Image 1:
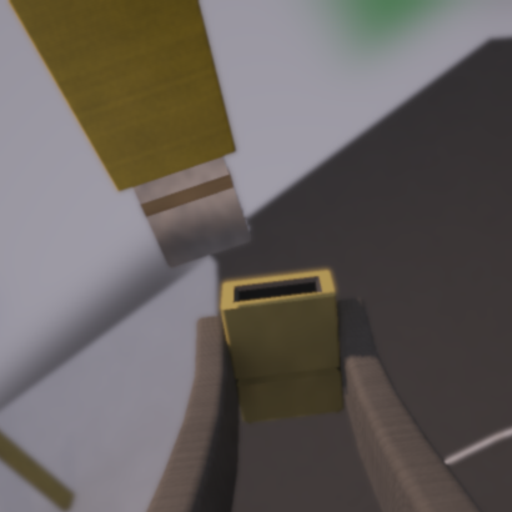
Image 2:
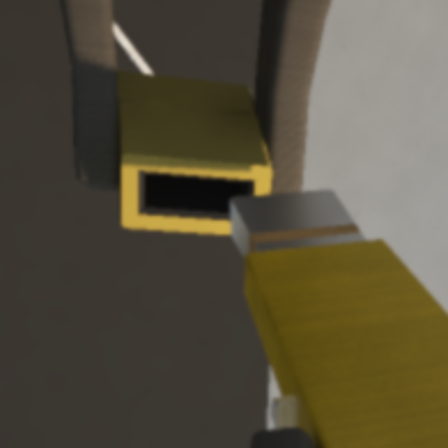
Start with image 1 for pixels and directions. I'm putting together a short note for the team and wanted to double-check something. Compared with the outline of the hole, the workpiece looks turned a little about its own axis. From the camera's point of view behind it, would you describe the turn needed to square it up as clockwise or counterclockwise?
Clockwise
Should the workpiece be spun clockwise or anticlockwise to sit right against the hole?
clockwise
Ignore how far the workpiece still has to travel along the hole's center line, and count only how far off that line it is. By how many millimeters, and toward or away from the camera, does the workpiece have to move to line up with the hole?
5.2 mm away from the camera.
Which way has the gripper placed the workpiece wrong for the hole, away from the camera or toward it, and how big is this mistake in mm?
Toward the camera, 5.2 mm.
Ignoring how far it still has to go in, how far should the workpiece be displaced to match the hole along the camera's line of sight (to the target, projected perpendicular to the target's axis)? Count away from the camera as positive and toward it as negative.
+5.2 mm
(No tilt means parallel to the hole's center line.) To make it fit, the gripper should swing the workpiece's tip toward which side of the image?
Left
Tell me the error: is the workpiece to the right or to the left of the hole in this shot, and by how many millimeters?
To the left, 11.3 millimeters
